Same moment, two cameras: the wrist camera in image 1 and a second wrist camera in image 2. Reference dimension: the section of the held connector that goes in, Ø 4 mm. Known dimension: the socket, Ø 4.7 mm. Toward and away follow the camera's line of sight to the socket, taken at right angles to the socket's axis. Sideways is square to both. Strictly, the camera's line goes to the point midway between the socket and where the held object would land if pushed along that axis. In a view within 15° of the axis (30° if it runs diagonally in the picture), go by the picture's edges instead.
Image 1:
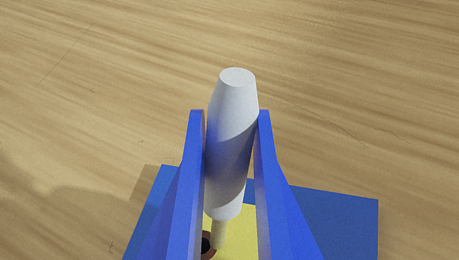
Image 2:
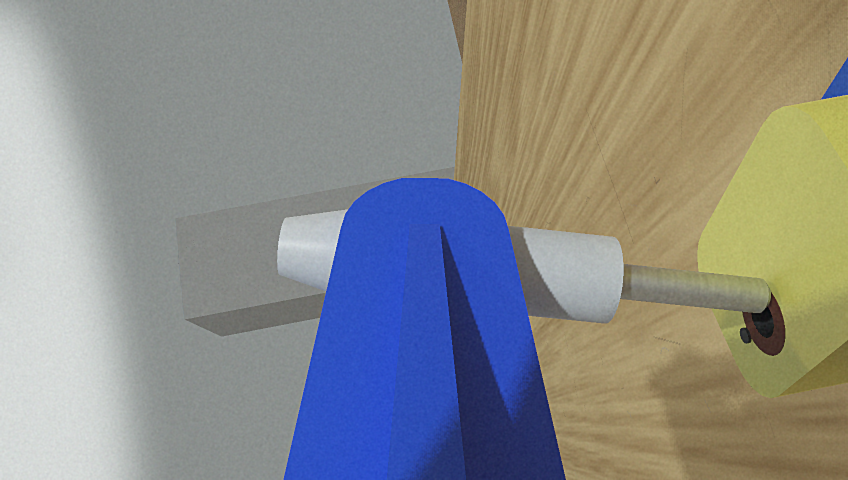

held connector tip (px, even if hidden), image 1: (216, 244)
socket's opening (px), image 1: (202, 245)
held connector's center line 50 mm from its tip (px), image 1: (234, 97)
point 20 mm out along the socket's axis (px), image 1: (187, 216)
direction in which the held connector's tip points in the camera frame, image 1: [-0.09, 0.75, 0.65]
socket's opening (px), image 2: (762, 318)
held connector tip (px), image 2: (764, 296)
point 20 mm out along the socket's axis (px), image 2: (598, 350)
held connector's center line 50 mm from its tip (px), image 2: (324, 250)
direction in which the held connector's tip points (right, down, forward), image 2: [0.99, 0.10, 0.04]
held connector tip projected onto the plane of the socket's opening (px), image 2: (771, 294)
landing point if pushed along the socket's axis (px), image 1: (217, 245)

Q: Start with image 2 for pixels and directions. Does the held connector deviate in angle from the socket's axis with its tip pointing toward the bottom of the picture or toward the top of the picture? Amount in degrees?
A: down, 16.3 degrees

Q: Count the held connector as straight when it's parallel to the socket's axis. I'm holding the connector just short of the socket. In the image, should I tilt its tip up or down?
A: Up

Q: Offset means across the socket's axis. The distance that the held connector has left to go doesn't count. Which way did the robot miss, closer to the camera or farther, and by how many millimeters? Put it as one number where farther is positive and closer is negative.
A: -3.6 mm

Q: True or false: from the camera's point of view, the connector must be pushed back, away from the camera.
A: True

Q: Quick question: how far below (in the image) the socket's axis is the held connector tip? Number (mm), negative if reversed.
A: -2.4

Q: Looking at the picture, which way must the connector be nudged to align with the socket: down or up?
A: Down

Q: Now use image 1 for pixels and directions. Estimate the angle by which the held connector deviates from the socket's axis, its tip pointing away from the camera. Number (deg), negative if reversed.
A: -5.5

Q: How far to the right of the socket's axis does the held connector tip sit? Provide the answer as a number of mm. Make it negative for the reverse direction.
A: +3.9

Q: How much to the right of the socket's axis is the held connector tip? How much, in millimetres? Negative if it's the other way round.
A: +3.9
